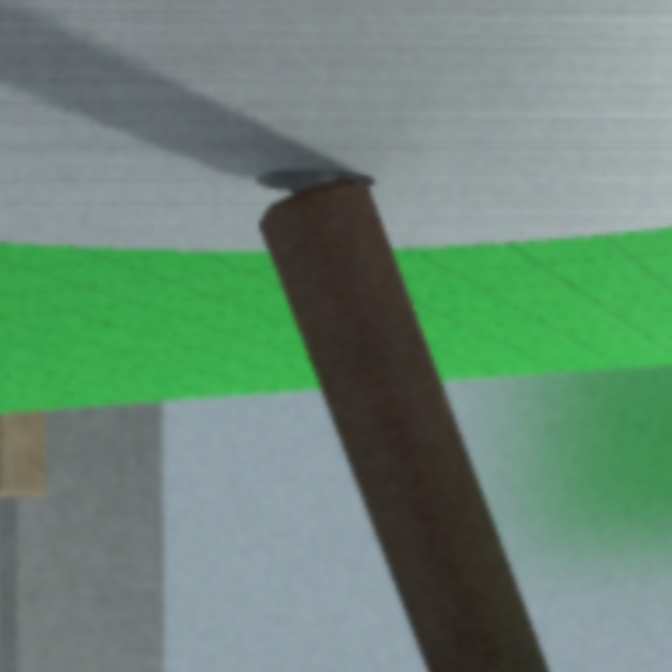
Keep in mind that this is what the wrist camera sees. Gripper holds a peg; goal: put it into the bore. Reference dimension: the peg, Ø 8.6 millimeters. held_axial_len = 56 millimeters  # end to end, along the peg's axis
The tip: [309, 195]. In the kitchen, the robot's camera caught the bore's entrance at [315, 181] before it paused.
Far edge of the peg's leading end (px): [310, 204]
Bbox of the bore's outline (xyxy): [254, 169, 375, 193]
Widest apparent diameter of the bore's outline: 121 px
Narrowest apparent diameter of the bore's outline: 24 px
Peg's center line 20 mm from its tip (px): [406, 452]
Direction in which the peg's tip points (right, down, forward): [-0.35, -0.94, -0.07]
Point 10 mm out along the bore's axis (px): [318, 317]
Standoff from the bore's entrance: 1.3 mm
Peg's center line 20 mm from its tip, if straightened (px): [315, 469]
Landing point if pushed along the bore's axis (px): [309, 177]
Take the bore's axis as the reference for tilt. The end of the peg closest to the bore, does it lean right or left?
It leans left.
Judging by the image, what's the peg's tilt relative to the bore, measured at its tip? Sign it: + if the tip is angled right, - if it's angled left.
-20°
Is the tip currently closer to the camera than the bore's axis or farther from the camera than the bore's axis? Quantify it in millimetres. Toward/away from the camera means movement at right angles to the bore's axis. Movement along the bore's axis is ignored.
1.3 mm closer
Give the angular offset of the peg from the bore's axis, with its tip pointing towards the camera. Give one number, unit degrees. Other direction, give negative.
0
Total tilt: 20°
